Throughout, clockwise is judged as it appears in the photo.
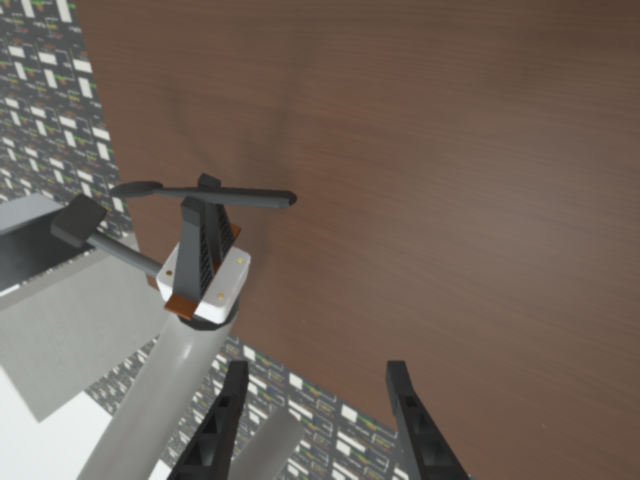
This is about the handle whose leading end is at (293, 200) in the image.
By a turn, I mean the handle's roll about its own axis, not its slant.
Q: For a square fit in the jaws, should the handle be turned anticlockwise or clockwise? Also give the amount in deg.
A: anticlockwise, 26°
